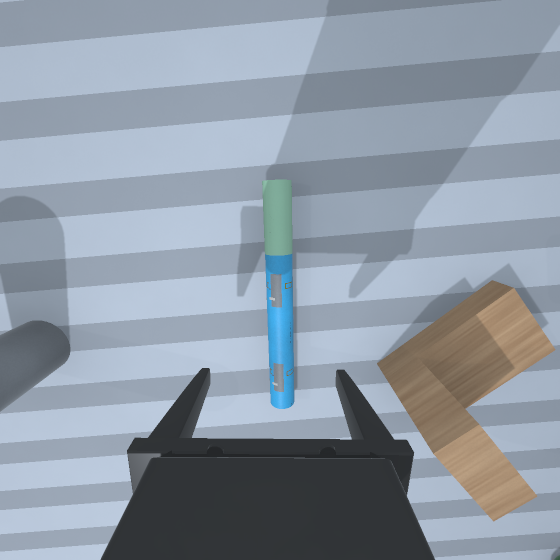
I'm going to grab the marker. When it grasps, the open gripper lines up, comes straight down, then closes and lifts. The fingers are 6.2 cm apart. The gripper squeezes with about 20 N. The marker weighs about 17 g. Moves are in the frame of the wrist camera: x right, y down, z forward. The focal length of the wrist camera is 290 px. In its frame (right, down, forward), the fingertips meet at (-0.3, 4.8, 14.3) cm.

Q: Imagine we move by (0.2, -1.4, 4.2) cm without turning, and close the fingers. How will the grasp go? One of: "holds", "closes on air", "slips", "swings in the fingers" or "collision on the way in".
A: holds

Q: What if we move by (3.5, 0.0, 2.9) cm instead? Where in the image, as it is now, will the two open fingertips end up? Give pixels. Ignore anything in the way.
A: (281, 359) and (385, 360)

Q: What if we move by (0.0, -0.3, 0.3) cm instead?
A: (211, 368) and (334, 370)

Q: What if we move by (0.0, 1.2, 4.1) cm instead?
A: (226, 373) and (323, 374)

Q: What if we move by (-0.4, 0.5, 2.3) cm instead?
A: (212, 371) and (320, 372)
